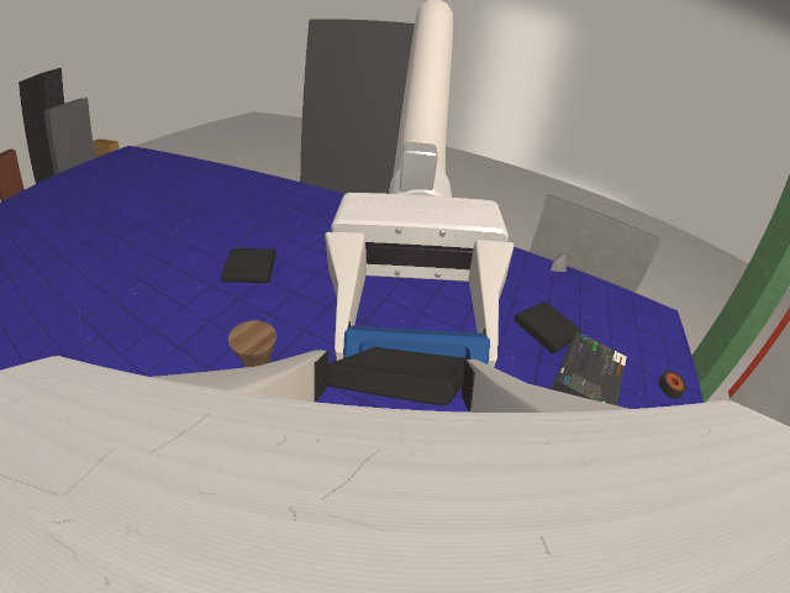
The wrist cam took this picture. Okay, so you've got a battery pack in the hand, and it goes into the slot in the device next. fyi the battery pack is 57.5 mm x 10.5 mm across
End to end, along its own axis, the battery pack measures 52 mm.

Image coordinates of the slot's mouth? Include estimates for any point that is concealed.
(414, 355)
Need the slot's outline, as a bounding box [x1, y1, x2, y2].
[358, 339, 469, 371]
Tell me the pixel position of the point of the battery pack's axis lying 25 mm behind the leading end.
(404, 371)
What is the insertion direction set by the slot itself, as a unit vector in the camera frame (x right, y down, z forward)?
[0.04, -0.07, 1.00]
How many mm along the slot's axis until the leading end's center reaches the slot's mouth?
Hard to tell from nearly end-on: probably 0 to 14 mm. A look from the side would help.
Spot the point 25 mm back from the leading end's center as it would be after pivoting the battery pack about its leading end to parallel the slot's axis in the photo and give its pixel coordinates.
(420, 374)
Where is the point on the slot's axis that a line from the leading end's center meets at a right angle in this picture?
(414, 359)
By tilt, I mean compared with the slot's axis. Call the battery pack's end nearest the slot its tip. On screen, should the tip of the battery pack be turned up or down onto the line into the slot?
up
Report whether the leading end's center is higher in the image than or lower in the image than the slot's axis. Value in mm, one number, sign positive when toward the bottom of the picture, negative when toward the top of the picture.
1.0
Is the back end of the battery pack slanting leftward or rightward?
It slants leftward.
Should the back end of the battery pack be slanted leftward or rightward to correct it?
It should be slanted rightward.
